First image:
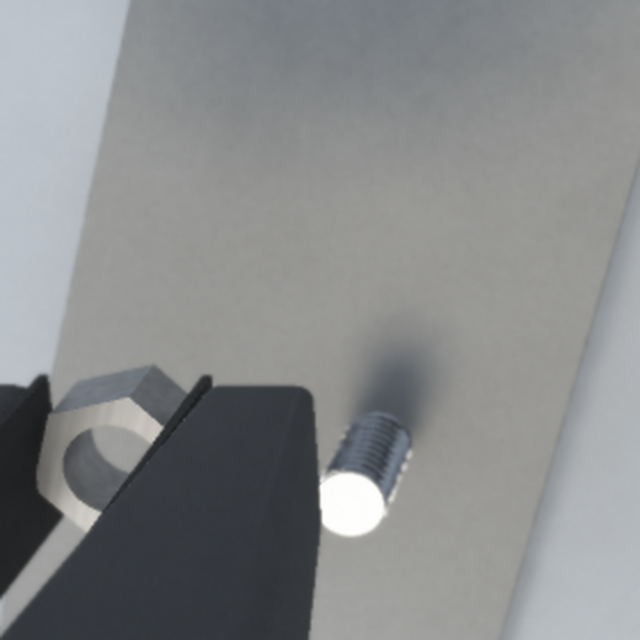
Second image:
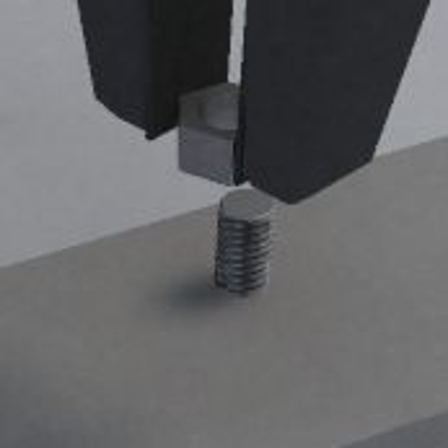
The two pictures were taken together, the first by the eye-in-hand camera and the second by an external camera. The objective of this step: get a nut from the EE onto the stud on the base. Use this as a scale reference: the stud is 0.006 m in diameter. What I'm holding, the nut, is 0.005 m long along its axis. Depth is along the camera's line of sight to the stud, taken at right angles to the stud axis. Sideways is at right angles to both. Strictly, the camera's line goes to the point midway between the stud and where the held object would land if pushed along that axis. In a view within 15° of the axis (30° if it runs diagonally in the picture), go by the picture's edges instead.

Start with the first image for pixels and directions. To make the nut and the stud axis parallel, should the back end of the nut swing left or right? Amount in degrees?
0°

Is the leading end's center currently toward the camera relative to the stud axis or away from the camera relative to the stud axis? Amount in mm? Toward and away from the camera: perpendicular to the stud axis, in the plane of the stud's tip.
toward, 8.0 mm

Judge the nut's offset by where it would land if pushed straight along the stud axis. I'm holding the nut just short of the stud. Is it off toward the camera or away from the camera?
It's off toward the camera.
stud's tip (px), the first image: (349, 504)
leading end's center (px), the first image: (140, 432)
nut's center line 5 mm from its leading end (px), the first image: (113, 469)
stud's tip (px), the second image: (247, 202)
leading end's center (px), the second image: (228, 157)
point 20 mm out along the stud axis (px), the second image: (260, 32)
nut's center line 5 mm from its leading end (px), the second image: (231, 112)
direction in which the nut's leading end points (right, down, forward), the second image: [0.03, 0.80, 0.60]
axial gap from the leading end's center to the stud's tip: 16.2 mm
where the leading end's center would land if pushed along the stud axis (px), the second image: (218, 298)
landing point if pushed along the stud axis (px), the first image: (215, 330)
